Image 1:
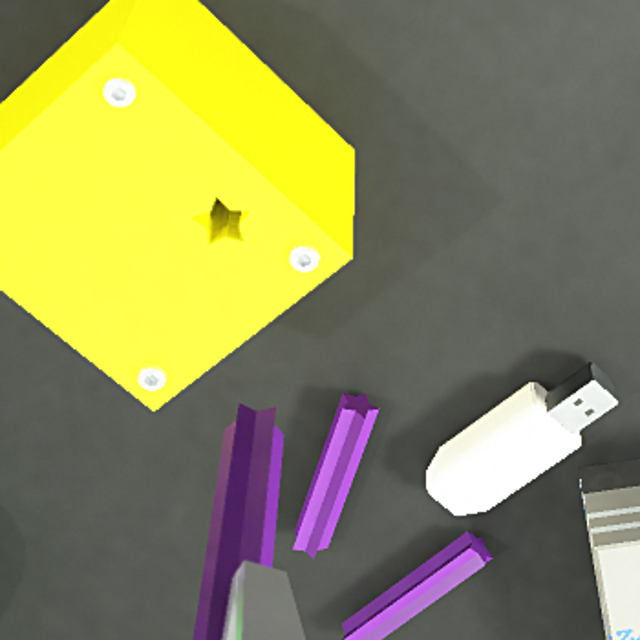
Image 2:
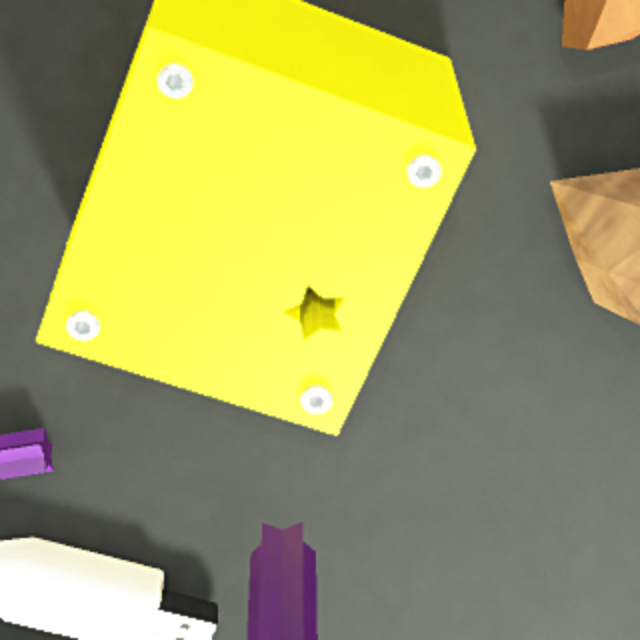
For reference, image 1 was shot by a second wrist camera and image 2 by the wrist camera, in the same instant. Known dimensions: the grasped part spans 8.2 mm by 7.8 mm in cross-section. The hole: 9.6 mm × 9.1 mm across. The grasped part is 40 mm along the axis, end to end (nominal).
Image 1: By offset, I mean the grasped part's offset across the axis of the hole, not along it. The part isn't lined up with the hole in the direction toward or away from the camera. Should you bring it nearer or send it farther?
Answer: Nearer

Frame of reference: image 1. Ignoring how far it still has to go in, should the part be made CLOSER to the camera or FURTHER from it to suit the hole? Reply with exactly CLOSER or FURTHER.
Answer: CLOSER

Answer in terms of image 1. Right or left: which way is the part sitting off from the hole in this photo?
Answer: right

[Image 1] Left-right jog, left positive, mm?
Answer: 9.4 mm

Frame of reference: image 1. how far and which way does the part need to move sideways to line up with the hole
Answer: 9.4 mm left

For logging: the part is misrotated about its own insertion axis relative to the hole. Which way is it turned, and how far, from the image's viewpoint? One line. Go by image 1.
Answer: counterclockwise 22 degrees

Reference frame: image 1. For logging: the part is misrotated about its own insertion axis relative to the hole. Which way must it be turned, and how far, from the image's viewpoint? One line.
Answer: clockwise 22 degrees
